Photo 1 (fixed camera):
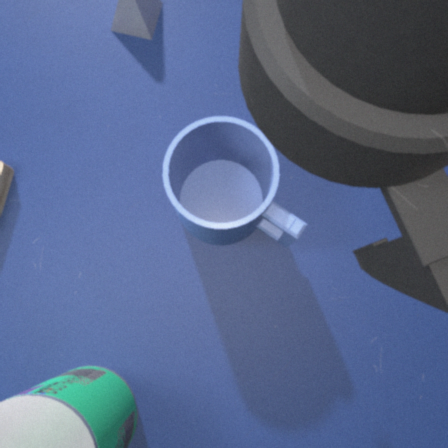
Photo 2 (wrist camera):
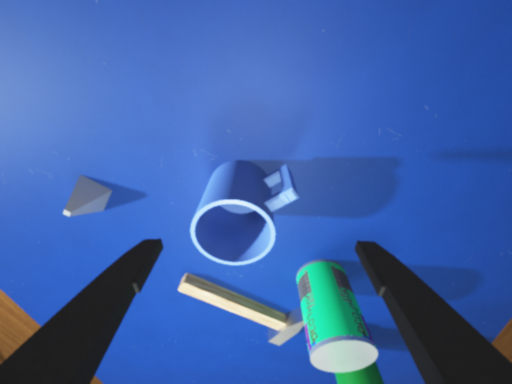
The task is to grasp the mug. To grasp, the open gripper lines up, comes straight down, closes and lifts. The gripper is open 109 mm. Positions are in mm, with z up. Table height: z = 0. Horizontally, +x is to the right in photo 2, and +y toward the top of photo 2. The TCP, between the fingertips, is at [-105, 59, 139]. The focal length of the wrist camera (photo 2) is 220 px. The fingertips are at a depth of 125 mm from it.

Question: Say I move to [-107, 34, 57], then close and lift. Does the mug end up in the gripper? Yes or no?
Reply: Yes
